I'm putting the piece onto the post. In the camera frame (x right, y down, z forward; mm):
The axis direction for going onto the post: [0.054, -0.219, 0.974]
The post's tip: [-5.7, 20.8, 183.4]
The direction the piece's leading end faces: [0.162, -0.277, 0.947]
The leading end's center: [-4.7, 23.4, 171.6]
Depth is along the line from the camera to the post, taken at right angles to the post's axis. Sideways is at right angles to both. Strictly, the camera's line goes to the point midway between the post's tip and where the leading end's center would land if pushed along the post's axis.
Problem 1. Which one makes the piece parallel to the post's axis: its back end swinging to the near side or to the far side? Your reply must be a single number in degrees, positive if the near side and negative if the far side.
4.9

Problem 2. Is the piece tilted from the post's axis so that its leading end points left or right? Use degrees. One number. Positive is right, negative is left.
5.2

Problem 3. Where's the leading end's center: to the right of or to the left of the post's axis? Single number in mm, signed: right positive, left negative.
2
